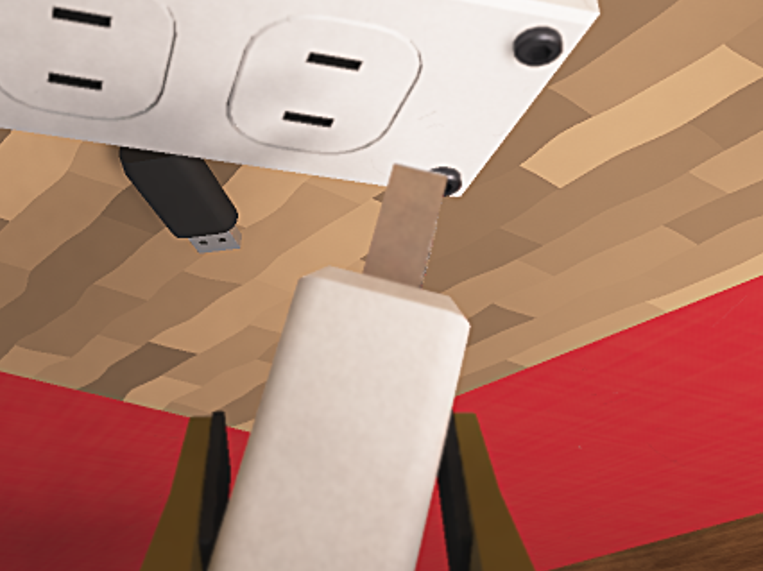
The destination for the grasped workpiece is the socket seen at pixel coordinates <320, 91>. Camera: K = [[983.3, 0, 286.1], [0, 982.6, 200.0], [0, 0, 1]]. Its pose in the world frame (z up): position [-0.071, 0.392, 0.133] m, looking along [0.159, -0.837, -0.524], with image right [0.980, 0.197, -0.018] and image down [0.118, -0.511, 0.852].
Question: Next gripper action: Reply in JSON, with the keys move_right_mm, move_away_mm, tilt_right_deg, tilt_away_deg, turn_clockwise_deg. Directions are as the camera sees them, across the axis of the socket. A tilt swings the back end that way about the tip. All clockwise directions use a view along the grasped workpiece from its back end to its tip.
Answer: {"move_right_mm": -11.6, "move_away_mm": 1.2, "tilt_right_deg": 16, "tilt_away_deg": -5, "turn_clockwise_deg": 16}
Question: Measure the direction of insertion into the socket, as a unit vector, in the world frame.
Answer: [0.00, 0.00, -1.00]
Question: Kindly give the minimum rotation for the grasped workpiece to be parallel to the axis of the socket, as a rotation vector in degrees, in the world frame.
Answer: [-9, 14, 0]
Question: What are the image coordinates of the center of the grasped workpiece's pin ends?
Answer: [416, 194]
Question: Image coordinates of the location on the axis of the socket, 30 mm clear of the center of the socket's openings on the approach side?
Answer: [320, 298]
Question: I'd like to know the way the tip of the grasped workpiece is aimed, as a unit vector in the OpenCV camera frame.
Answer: [0.29, -0.87, 0.40]
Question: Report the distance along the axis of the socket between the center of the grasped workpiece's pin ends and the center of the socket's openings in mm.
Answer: 17 mm
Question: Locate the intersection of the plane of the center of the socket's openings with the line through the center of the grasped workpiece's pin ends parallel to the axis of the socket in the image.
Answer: [410, 82]
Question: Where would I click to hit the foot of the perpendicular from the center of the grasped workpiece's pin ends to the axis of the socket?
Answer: [320, 202]
